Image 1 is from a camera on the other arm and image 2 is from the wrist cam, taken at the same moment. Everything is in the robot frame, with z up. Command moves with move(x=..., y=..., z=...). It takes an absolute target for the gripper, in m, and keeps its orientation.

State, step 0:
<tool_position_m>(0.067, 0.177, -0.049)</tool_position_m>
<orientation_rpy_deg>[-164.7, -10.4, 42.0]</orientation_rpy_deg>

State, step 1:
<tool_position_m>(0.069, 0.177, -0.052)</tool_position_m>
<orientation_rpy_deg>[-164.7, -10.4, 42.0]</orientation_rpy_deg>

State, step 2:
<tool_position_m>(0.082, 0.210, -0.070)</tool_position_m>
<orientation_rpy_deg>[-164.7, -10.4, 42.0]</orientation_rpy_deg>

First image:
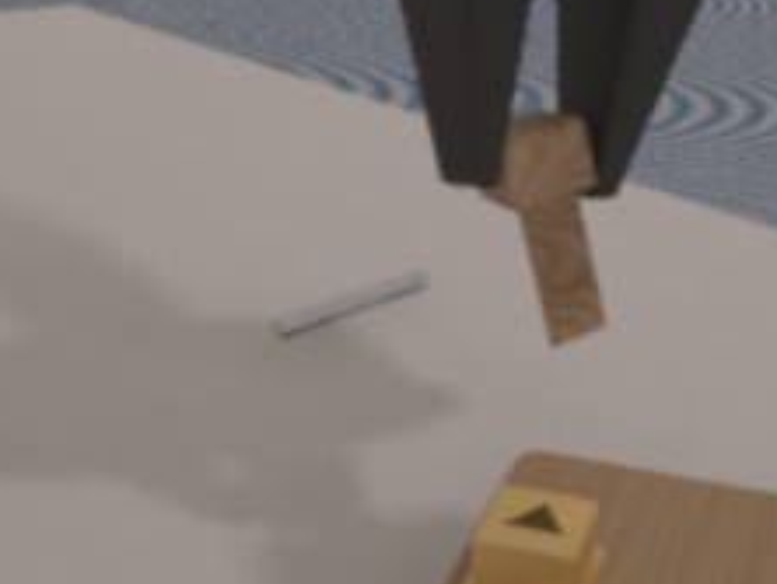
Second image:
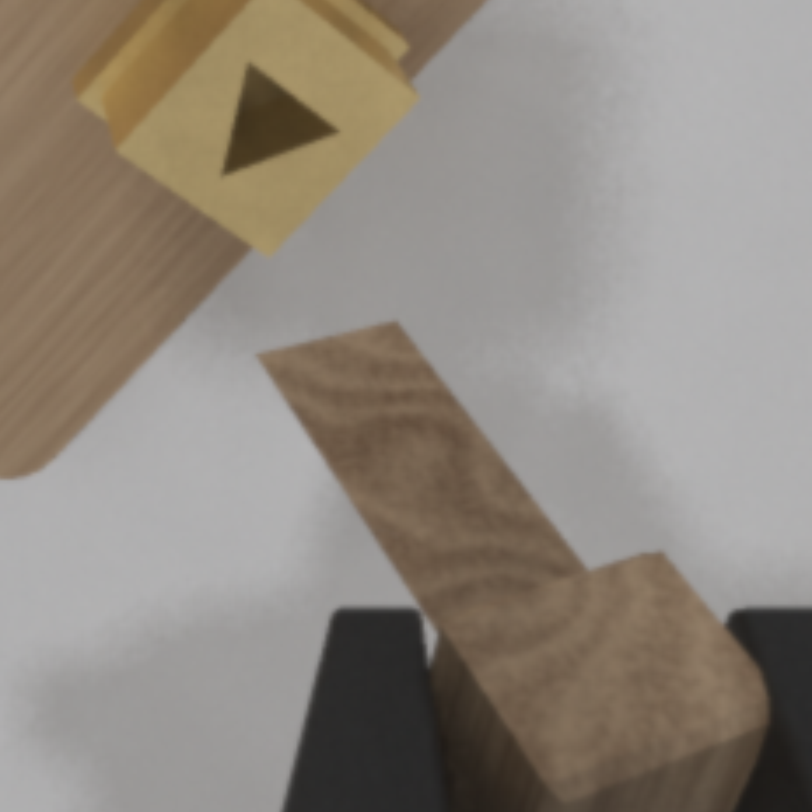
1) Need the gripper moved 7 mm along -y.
move(x=0.082, y=0.203, z=-0.070)

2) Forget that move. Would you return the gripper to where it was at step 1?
move(x=0.069, y=0.177, z=-0.052)
